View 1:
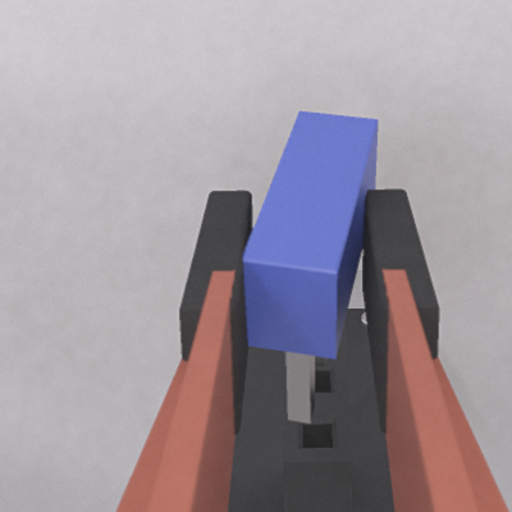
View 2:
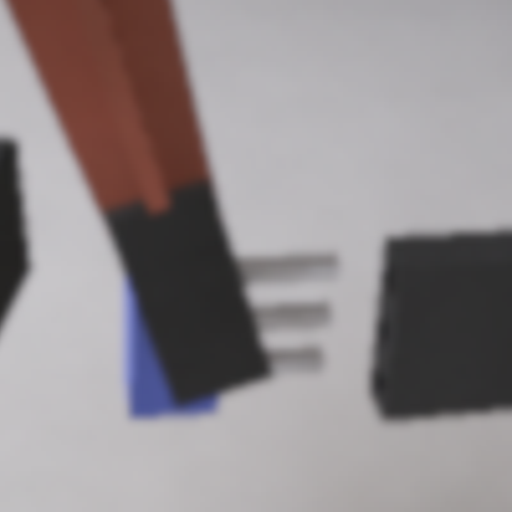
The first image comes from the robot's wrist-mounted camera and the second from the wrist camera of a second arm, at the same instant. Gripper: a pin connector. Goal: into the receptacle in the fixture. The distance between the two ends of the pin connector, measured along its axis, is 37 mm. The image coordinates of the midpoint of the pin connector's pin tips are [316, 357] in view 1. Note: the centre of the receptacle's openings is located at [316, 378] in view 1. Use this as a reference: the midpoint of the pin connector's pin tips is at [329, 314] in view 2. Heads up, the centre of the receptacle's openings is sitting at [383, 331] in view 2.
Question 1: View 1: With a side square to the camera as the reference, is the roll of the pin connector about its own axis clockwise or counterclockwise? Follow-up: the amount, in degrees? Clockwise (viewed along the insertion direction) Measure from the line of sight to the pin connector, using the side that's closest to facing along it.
clockwise, 11 degrees
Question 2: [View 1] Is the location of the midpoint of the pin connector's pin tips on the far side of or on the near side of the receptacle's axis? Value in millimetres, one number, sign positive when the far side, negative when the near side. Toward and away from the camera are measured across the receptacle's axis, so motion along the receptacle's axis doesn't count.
-5
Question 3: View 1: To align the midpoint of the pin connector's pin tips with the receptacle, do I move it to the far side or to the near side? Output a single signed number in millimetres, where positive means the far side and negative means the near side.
+5
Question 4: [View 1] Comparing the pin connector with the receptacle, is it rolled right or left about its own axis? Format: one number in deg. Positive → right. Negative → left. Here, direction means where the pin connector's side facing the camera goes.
-12
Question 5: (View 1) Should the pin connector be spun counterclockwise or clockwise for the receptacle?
Counterclockwise
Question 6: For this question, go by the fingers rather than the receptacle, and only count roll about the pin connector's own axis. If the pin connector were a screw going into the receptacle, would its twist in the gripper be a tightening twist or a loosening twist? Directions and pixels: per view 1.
It would be a tightening twist of 12 degrees.
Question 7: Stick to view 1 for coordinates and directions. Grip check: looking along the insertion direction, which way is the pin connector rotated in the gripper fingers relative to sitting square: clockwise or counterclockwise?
Clockwise
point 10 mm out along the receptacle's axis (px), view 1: [316, 339]
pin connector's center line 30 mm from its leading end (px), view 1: [315, 219]
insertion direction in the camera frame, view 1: [0.01, 0.81, 0.59]
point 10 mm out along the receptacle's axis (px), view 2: [331, 335]
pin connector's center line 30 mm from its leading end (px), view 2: [166, 323]
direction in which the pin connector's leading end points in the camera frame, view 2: [0.97, -0.02, 0.25]
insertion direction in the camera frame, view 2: [0.97, -0.02, 0.25]
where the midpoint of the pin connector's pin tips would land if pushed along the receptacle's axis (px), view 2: [385, 310]
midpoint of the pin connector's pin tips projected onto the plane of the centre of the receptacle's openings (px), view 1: [316, 399]
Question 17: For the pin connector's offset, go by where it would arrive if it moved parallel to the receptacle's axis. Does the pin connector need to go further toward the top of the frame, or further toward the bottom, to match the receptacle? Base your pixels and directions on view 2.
Further toward the bottom
